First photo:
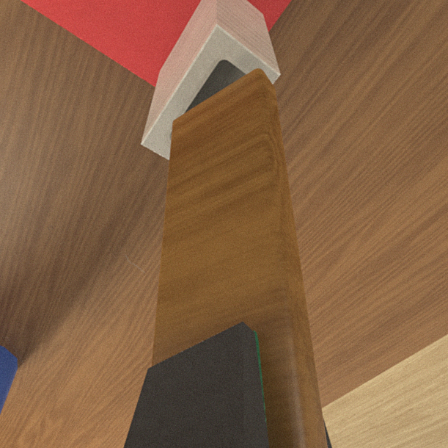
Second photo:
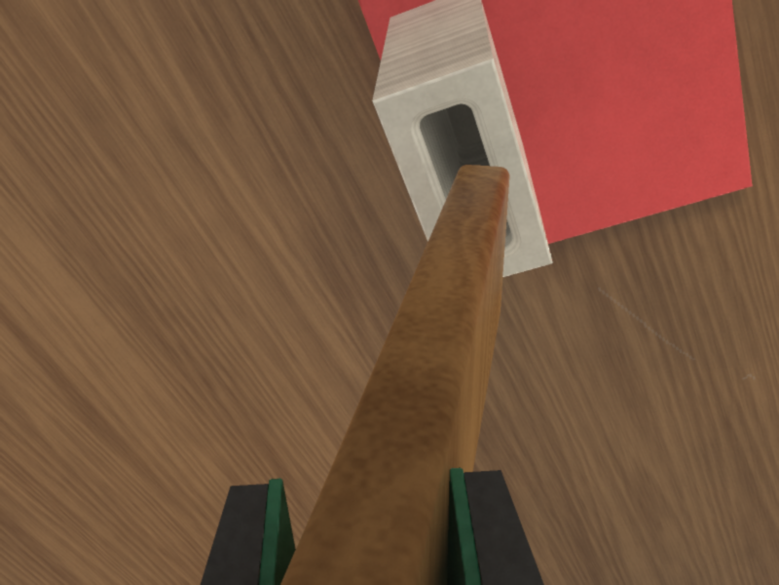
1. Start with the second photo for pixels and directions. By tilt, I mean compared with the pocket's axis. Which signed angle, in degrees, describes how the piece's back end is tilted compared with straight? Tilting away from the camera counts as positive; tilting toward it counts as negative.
-8°
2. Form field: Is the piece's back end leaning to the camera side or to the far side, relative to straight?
The back end leans 8° to the camera side.
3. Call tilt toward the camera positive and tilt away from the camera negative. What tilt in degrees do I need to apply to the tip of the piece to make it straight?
+8°
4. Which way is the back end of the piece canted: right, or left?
It's canted left.
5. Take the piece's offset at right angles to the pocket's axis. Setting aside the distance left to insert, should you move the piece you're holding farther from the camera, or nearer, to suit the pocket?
Nearer
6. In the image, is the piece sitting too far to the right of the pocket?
Yes
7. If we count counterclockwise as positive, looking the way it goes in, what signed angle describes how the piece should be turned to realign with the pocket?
19°
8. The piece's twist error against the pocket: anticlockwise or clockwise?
The twist error is clockwise.
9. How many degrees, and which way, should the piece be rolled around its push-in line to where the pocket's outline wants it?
19° counterclockwise.
